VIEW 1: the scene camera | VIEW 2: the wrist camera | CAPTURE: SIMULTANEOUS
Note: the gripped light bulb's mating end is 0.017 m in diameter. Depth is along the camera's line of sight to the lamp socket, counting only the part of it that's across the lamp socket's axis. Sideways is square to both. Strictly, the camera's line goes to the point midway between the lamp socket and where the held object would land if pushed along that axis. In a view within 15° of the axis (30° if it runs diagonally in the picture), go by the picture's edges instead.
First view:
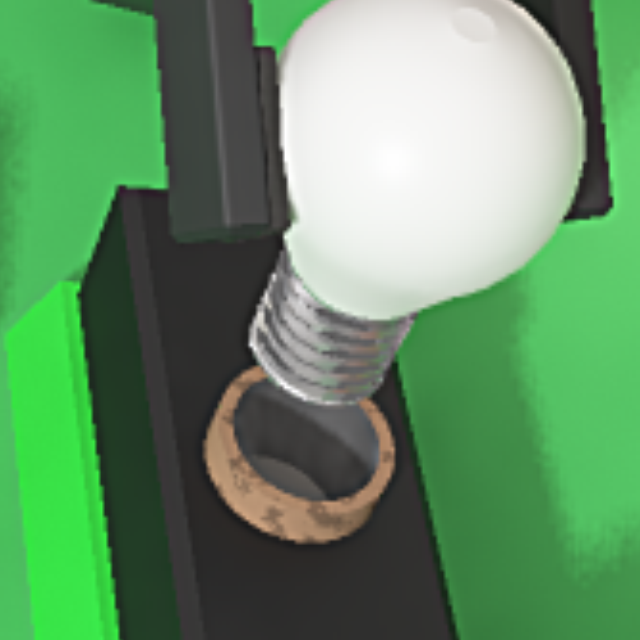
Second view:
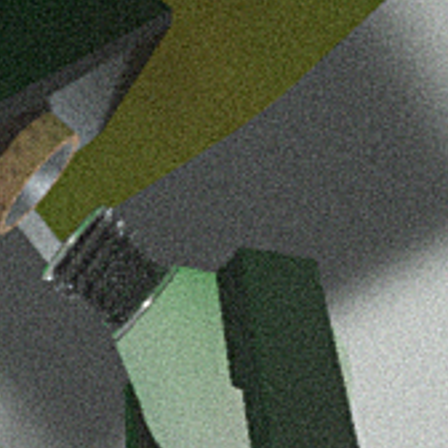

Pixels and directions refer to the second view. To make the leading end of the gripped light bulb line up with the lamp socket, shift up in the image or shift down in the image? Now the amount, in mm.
4 mm up
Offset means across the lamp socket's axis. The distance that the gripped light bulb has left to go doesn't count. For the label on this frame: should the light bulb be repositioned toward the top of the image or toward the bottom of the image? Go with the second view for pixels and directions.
Top
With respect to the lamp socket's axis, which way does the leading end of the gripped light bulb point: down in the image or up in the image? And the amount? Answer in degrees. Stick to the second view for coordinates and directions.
0 deg
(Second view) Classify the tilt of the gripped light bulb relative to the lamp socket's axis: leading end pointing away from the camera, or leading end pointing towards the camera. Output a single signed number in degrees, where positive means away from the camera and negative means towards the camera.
0
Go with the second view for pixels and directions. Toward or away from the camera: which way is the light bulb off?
Toward the camera
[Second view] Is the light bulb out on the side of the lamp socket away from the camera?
No
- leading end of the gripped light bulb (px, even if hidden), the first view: [316, 351]
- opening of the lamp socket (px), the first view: [306, 436]
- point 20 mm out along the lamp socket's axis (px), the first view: [357, 332]
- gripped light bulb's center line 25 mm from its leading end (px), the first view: [383, 213]
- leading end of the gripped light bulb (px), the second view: [71, 240]
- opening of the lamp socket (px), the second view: [39, 185]
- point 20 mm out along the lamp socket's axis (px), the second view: [127, 259]
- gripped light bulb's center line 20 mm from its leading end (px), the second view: [161, 316]
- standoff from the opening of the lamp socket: 11 mm
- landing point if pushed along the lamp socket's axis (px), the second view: [23, 200]
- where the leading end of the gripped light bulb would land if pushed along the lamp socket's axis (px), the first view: [290, 406]
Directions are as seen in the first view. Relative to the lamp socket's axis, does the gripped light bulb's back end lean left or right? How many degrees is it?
0 deg
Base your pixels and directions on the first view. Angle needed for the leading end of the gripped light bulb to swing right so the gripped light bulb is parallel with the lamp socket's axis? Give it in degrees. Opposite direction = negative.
0
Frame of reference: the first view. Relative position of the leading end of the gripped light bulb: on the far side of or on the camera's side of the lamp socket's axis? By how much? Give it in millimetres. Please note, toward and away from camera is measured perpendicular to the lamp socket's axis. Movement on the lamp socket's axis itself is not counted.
3 mm to the far side
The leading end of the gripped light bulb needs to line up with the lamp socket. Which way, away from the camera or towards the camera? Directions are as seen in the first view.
towards
